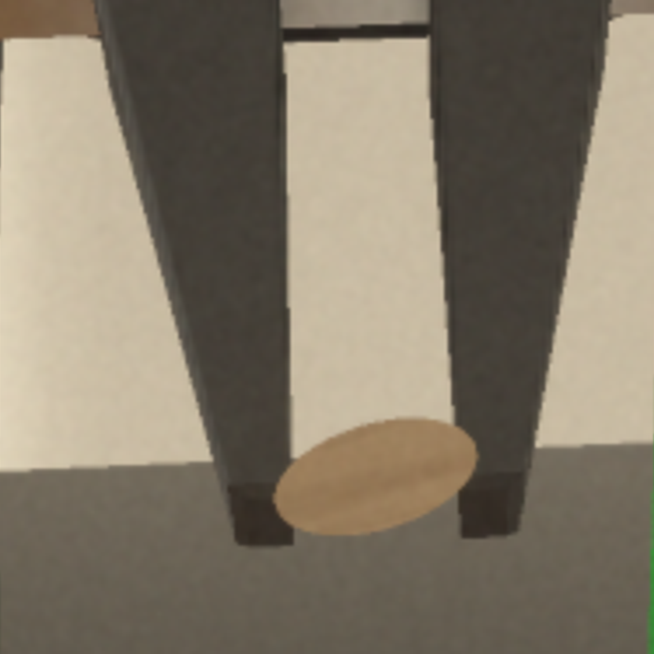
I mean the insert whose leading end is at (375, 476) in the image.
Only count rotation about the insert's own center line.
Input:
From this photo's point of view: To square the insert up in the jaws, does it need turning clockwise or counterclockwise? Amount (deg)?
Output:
clockwise, 14 deg
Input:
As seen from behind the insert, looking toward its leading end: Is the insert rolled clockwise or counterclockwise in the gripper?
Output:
clockwise
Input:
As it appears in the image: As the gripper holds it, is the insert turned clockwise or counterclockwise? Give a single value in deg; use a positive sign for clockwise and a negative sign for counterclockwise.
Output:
-14
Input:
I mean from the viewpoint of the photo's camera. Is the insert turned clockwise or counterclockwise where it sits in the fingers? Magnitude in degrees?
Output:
counterclockwise, 14 deg
